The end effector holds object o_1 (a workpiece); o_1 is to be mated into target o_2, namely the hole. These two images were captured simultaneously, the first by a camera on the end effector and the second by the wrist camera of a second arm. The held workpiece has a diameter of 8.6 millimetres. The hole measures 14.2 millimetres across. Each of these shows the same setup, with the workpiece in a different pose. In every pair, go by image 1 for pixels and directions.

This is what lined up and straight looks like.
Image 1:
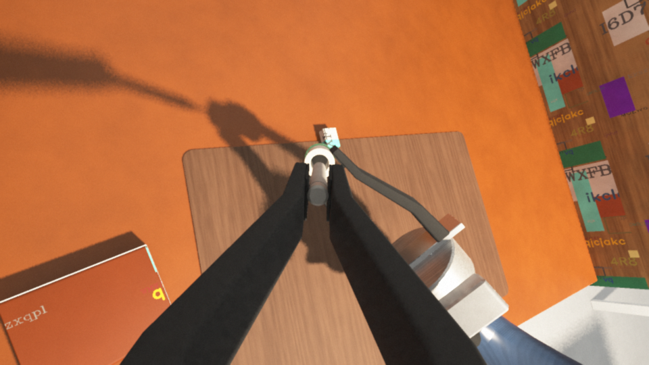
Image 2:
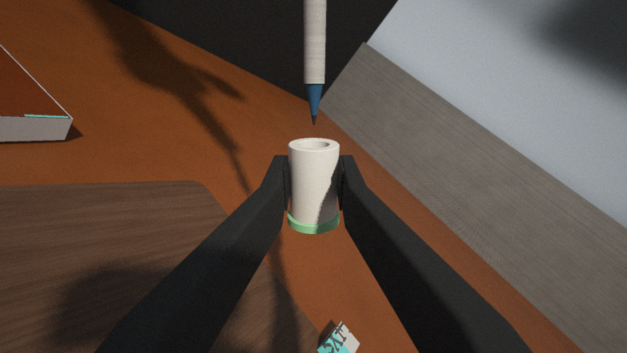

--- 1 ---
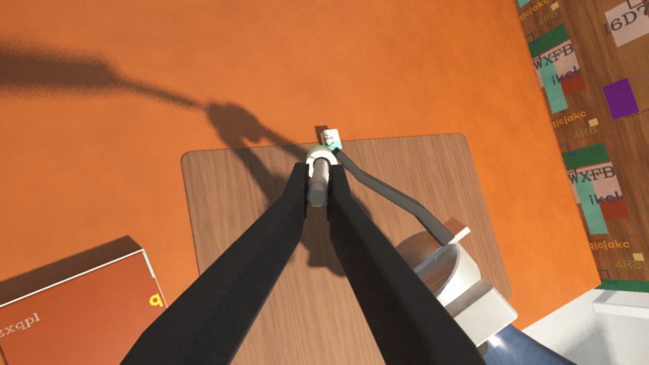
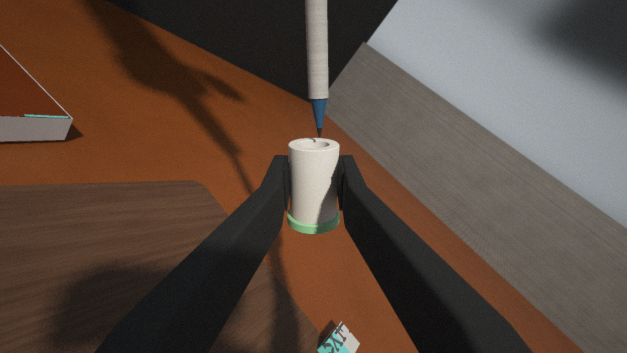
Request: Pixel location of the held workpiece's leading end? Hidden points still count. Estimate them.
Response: [321, 161]
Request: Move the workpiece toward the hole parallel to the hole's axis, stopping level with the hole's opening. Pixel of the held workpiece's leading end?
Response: [321, 160]

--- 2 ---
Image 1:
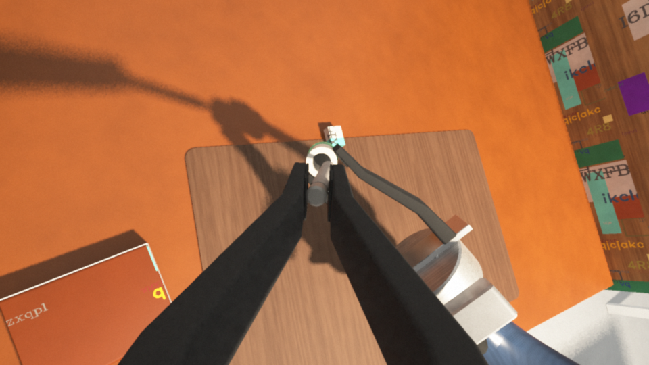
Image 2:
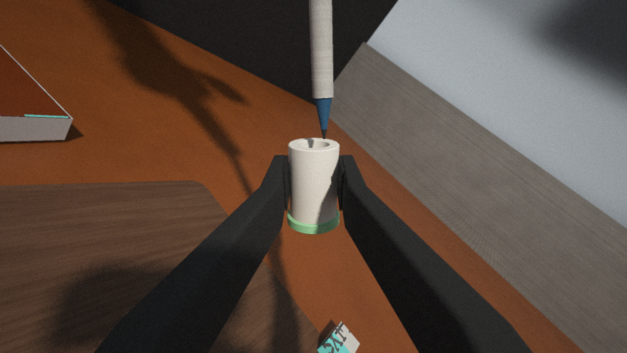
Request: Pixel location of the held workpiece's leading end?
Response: [329, 163]
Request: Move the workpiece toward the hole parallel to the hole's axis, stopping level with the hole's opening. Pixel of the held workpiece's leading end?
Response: [329, 162]
